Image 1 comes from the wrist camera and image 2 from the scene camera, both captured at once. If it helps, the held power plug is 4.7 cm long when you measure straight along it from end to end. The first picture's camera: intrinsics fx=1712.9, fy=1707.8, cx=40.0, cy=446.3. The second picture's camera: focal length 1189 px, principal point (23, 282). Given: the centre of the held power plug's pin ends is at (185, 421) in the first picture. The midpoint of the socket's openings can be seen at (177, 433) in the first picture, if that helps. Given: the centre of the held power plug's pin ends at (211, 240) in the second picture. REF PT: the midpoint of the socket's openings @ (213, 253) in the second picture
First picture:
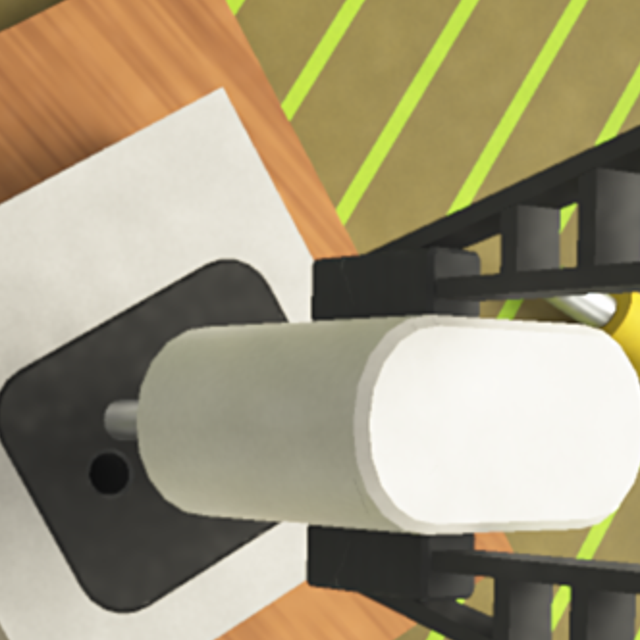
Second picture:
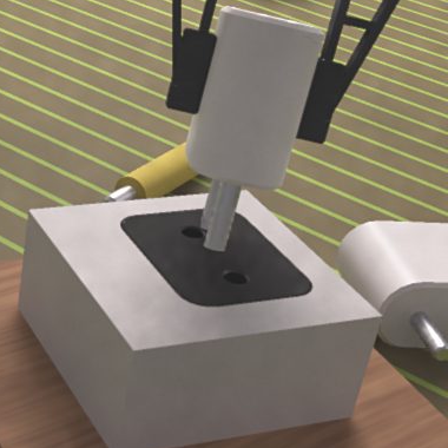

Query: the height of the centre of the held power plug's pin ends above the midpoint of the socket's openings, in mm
3 mm

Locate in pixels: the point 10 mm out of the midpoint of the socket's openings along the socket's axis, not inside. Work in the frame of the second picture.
(222, 212)

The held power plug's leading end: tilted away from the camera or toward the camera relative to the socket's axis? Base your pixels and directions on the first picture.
Toward

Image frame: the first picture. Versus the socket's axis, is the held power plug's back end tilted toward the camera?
No

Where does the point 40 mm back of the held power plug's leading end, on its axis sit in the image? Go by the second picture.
(262, 50)

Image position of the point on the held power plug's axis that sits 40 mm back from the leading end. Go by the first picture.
(458, 425)

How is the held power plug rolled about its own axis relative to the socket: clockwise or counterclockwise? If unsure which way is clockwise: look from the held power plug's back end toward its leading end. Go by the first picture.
Clockwise

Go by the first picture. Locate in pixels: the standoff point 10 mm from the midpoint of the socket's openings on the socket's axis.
(213, 426)

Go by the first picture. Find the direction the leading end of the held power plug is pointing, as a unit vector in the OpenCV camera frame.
[-0.57, -0.02, 0.82]

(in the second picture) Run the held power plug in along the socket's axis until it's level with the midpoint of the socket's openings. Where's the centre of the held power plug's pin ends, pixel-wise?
(208, 253)

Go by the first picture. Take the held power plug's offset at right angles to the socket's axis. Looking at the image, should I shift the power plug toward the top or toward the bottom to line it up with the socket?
Shift it toward the bottom of the image.

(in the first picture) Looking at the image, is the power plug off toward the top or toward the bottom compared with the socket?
It's off toward the top of the image.

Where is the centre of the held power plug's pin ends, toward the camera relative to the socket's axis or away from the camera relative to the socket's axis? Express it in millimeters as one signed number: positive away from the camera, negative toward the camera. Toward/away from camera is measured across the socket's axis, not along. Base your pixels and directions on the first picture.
0

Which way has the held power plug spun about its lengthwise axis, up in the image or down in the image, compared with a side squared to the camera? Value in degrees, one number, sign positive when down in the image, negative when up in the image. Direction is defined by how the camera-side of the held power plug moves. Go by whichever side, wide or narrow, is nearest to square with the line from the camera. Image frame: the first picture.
0

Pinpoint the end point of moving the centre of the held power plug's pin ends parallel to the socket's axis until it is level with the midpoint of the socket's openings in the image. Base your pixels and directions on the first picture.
(173, 423)

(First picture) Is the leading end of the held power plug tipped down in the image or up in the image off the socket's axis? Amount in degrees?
Up, 8°

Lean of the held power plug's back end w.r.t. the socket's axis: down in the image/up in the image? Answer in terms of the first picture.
Down
